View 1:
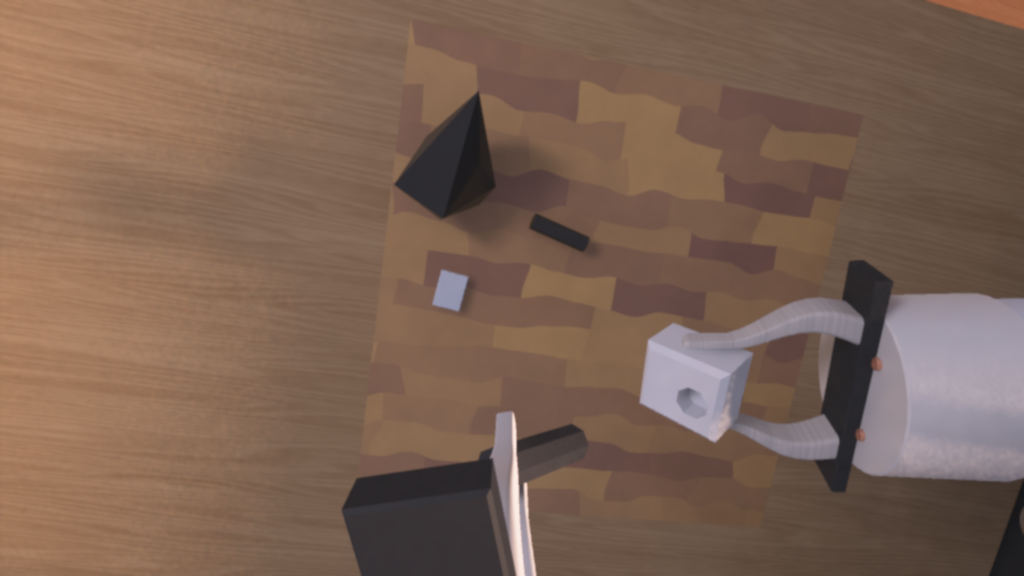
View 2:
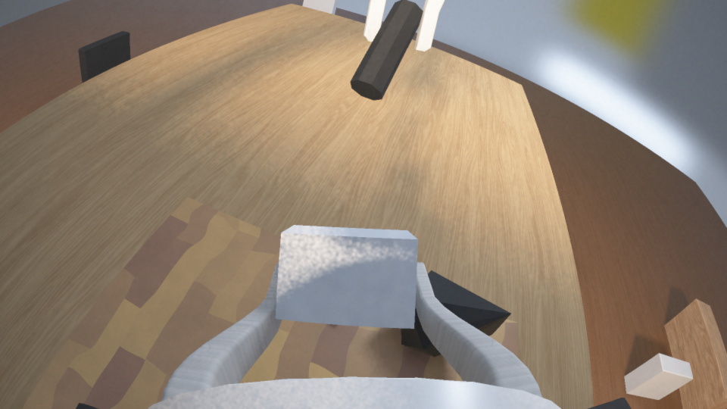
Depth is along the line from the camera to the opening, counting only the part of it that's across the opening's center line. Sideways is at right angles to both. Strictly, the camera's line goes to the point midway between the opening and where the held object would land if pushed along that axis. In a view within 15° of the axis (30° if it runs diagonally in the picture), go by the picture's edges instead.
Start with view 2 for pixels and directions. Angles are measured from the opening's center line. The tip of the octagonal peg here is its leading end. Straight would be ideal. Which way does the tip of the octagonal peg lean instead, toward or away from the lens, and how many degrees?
Away from the lens, 4°
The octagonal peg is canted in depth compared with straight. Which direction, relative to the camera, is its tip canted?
Away from the camera
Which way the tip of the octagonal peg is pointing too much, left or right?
It points too much to the left.
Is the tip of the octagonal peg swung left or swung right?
It's swung left.
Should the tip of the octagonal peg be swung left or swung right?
It should be swung right.
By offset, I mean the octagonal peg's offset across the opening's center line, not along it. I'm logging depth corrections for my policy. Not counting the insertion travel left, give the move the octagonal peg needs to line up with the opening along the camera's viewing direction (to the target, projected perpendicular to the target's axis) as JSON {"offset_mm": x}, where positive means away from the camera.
{"offset_mm": -18.3}
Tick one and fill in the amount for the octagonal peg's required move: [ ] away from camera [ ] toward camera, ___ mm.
Toward camera, 18.3 mm
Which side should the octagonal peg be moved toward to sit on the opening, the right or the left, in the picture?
left
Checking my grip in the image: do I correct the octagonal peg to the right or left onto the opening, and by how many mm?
Left, 3.6 mm
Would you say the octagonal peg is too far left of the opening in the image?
No
